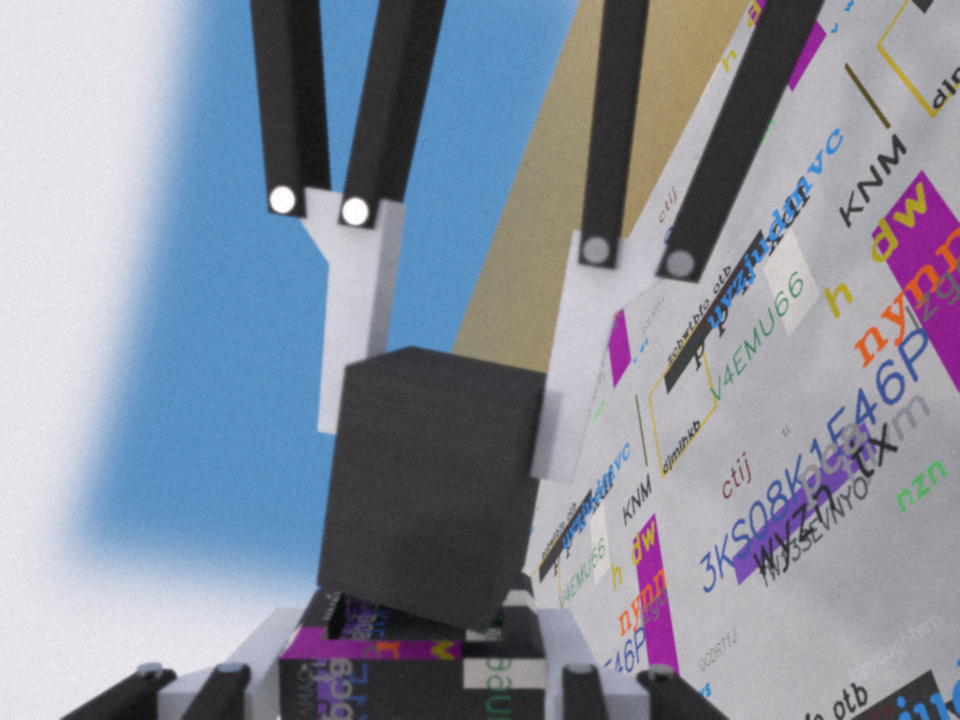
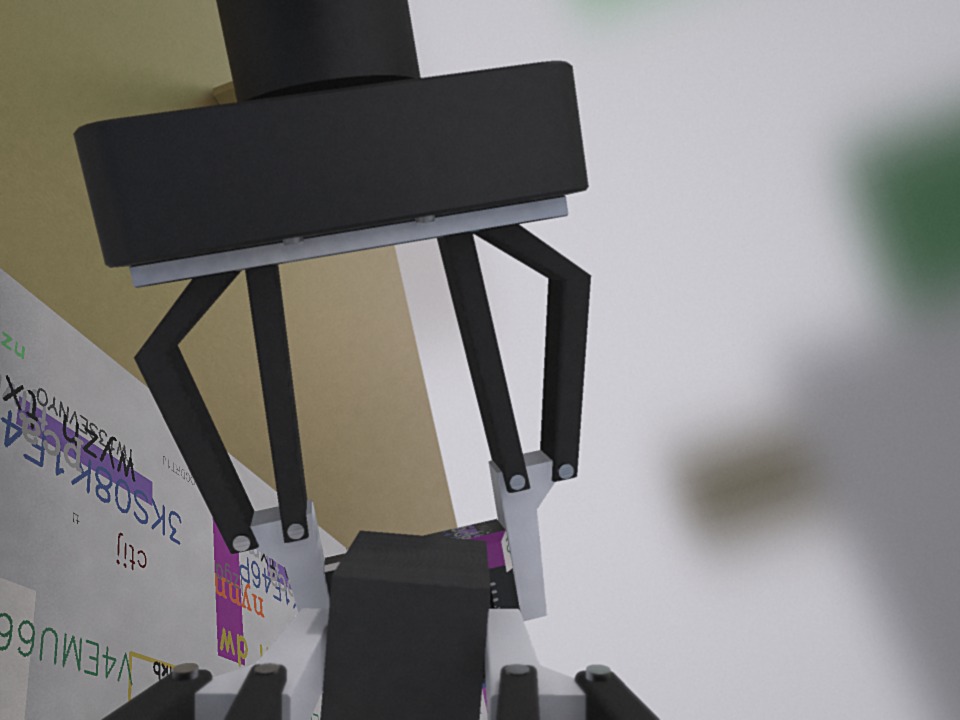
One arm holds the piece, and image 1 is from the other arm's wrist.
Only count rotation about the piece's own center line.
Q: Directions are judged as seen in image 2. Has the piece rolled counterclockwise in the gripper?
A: no
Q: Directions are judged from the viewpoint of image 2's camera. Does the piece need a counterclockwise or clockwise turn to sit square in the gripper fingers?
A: counterclockwise
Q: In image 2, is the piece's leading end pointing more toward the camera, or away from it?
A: away
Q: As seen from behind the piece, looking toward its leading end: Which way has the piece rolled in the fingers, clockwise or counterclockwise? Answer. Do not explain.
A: clockwise
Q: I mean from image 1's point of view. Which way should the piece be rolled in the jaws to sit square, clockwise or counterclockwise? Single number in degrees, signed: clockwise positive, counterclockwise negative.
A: -4
